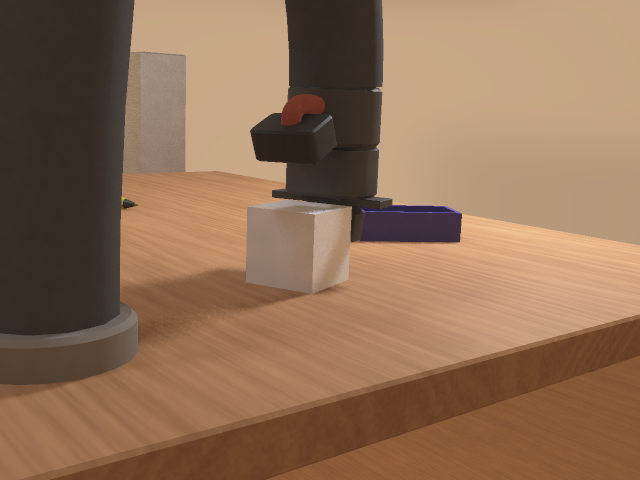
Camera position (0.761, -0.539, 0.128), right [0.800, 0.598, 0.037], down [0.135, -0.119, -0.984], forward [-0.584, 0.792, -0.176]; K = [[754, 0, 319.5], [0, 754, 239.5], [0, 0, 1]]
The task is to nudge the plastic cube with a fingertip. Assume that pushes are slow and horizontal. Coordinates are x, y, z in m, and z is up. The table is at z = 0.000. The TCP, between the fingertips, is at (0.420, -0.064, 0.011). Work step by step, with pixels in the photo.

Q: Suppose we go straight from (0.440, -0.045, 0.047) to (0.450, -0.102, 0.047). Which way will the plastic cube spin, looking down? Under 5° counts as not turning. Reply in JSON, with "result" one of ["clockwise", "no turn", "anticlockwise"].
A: Center of mass: (299, 244)
Path: (364, 212) to (332, 220)
Looking along the push, its line passes 0.025 m left of the center of mass.
Pushing on the left turns it clockwise.
Answer: {"result": "clockwise"}
